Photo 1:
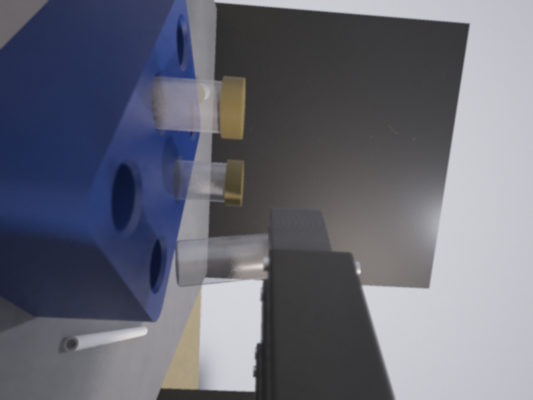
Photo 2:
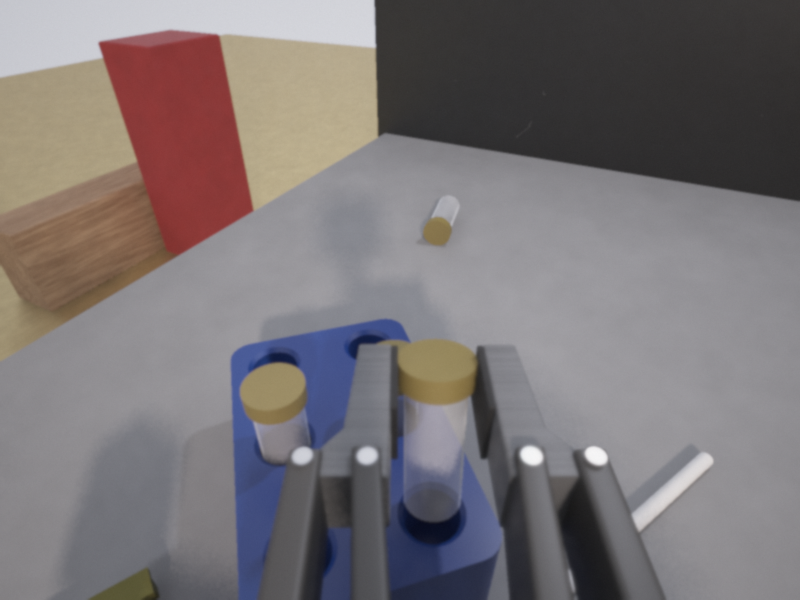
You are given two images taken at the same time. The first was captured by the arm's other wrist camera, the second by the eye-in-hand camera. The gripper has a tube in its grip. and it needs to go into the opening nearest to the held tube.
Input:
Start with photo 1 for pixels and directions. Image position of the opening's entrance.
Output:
[158, 263]

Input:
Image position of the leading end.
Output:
[177, 263]

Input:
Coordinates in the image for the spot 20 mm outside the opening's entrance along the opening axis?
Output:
[204, 266]

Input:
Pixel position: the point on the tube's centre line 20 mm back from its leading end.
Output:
[222, 259]

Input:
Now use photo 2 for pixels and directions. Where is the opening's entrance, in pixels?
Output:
[431, 512]

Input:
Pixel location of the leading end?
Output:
[432, 499]

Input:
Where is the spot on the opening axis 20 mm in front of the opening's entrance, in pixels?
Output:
[434, 481]

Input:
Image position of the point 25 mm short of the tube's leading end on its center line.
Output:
[434, 446]

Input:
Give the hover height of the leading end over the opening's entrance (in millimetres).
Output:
7.9

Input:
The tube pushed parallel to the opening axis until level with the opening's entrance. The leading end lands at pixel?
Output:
[431, 511]

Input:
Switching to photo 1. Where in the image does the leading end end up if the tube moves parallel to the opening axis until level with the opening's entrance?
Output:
[159, 262]

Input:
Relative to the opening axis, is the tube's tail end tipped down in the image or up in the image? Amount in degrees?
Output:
8° up

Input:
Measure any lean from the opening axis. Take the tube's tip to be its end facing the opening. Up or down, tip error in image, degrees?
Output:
Down 8°

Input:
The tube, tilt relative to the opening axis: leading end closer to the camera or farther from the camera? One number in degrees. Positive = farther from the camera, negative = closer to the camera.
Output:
-7

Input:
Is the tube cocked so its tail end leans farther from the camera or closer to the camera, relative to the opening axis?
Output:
farther

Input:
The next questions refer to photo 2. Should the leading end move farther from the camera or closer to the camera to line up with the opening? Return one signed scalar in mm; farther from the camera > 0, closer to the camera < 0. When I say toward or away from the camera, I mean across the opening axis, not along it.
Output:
-0.3
